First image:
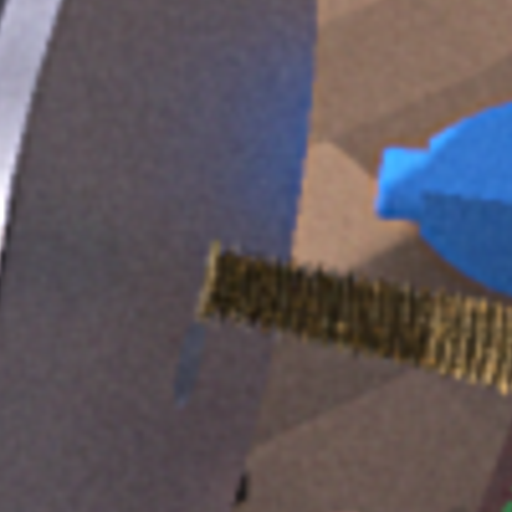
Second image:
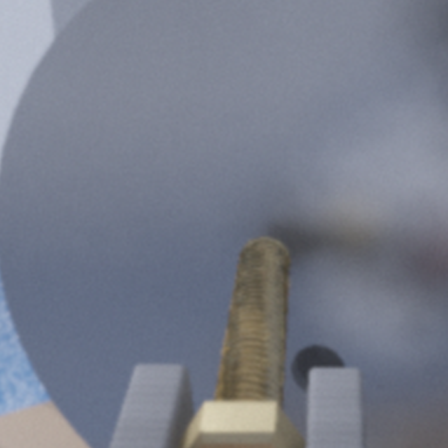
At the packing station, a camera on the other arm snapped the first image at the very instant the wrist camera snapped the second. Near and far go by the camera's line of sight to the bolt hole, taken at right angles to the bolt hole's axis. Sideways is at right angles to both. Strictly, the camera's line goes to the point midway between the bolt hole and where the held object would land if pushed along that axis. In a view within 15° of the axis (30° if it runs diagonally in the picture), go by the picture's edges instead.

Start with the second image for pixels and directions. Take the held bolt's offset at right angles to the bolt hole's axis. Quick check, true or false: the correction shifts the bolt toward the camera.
False
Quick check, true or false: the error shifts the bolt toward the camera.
True
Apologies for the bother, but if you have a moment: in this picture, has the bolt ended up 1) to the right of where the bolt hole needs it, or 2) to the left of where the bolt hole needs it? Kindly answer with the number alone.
2
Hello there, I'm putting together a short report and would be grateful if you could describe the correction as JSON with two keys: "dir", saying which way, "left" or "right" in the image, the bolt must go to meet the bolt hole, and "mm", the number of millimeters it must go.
{"dir": "right", "mm": 20.3}
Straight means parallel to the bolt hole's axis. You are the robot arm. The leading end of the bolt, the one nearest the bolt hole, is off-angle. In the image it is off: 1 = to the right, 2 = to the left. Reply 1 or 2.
2
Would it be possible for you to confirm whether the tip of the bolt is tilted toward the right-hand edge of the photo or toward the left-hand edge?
It is tilted toward the left-hand edge.
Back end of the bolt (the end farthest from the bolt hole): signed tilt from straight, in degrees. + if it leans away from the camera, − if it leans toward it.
6°
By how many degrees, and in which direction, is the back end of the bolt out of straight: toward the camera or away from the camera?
6°, away from the camera
